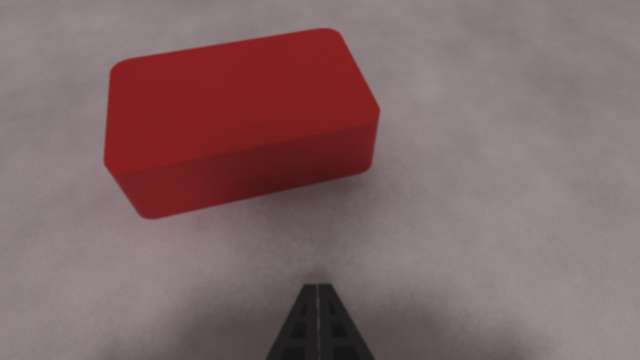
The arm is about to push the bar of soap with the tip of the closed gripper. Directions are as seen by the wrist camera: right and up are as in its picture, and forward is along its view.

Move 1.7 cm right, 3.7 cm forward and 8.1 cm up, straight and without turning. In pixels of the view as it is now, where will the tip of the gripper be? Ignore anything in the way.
[367, 41]

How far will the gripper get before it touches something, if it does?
About 4.9 cm

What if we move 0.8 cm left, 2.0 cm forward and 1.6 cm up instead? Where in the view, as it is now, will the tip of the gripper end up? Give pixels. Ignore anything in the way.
[291, 228]

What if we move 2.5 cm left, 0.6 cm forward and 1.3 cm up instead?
[229, 245]
